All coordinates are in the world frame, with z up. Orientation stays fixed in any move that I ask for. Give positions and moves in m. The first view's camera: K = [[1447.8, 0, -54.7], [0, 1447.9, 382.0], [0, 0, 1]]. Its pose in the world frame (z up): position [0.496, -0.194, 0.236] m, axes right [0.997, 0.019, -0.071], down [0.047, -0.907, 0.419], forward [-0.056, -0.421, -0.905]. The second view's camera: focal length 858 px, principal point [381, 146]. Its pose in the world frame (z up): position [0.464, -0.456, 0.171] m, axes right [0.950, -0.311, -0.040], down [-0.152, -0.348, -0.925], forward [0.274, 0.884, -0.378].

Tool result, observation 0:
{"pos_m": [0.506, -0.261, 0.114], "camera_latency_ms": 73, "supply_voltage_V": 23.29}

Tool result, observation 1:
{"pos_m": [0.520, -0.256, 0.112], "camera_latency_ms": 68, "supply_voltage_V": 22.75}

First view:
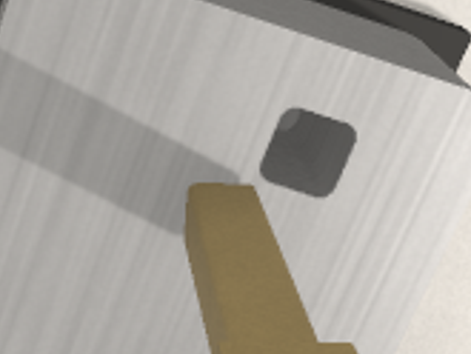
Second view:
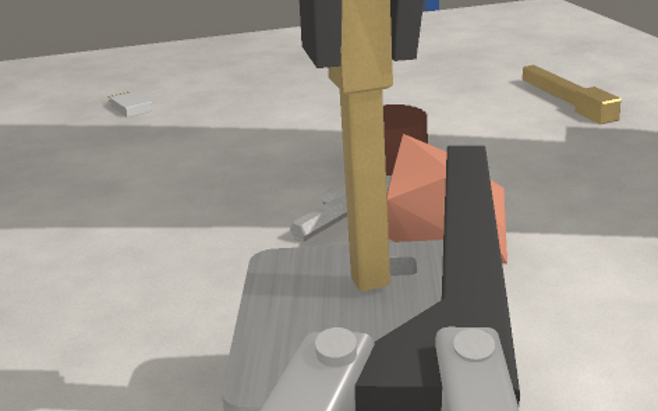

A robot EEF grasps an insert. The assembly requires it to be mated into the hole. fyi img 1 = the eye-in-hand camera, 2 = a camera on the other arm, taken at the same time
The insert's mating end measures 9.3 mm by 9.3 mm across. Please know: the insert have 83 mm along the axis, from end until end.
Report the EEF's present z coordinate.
0.112 m

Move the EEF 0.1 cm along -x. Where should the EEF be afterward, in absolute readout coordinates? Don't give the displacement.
[0.519, -0.256, 0.112]

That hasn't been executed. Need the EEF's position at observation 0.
[0.506, -0.261, 0.114]

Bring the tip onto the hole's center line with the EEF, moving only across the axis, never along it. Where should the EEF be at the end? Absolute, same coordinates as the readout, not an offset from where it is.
[0.531, -0.247, 0.112]
